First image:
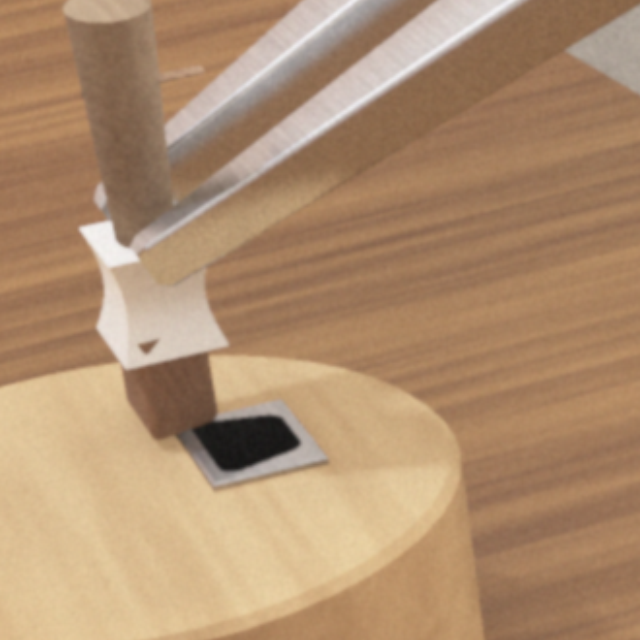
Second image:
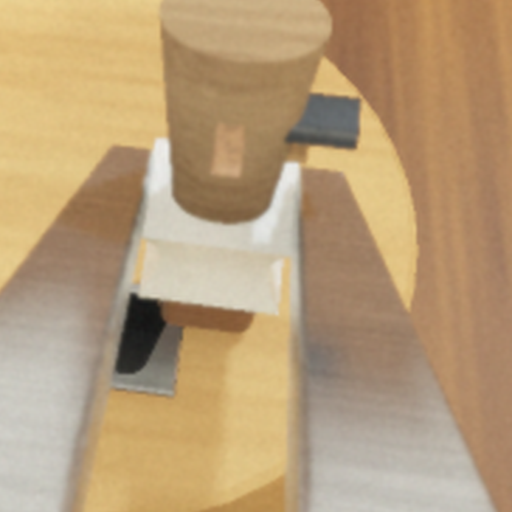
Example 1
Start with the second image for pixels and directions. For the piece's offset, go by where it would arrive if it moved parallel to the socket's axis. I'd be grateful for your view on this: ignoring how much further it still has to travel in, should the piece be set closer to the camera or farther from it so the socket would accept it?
closer
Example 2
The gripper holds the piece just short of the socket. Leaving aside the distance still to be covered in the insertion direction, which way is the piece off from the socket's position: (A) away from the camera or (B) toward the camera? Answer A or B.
A
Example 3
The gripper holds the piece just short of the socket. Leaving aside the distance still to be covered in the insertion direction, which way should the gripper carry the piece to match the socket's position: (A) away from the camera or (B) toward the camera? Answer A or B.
B
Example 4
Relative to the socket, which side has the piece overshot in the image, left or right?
Right
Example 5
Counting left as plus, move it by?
15.8 mm
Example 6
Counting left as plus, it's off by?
-15.8 mm
